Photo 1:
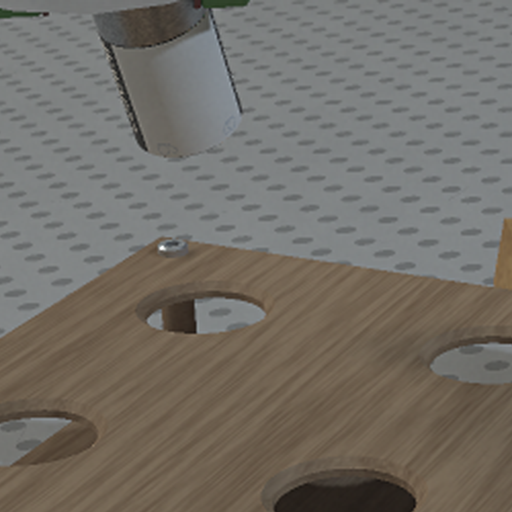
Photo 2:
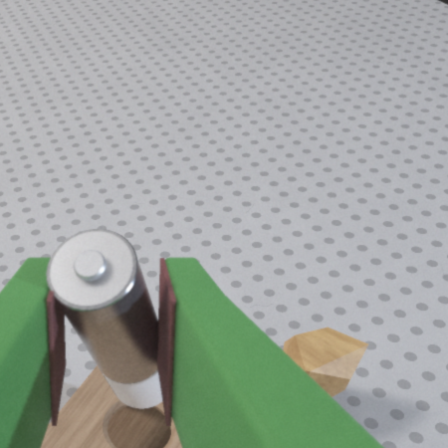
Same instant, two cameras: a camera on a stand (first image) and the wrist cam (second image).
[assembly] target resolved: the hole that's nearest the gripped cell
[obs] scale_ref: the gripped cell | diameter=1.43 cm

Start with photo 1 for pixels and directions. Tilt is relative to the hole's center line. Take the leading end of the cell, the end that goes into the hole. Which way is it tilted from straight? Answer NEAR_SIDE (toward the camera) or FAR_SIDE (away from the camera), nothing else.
FAR_SIDE

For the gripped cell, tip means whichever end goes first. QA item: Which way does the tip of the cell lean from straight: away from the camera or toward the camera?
The tip leans 17.5° away from the camera.

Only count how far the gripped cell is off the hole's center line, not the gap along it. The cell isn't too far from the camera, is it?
No, it isn't.

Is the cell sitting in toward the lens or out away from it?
in

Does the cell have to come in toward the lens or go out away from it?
out

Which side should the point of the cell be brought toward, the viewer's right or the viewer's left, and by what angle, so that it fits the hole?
The viewer's left, 11.5°

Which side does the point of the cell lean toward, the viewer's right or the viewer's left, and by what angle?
The viewer's right, 11.5°
